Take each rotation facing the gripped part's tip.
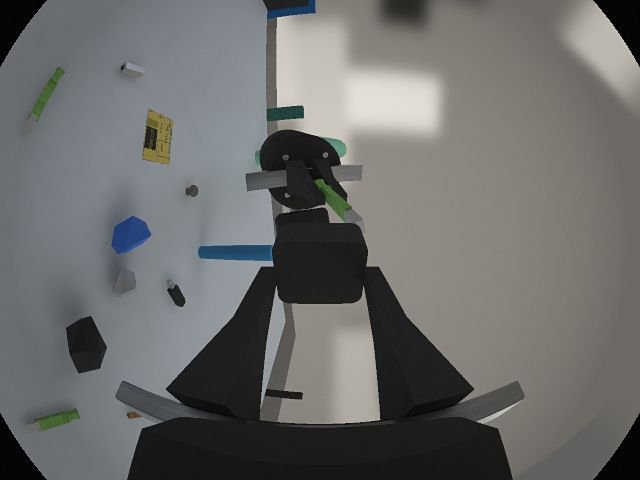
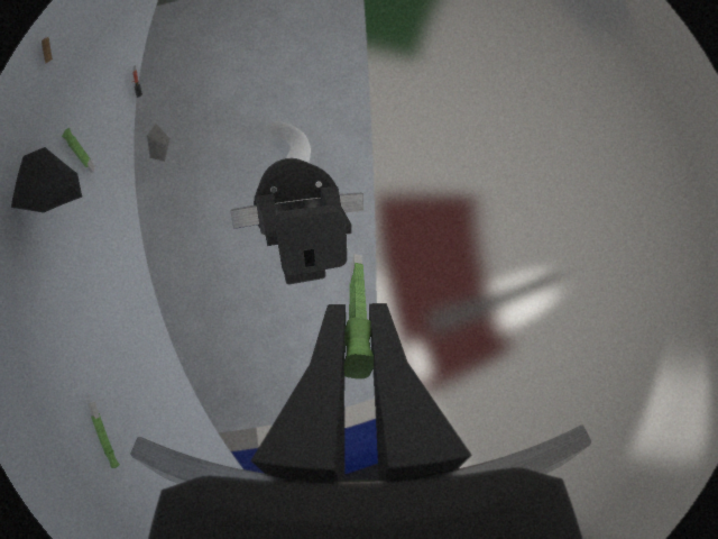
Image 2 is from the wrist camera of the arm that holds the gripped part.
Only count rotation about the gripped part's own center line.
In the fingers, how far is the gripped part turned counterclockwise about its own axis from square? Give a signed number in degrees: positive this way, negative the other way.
+14.5
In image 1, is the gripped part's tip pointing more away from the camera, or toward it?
toward
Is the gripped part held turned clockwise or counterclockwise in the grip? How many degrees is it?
counterclockwise, 14.5 deg
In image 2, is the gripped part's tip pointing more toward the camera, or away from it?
away
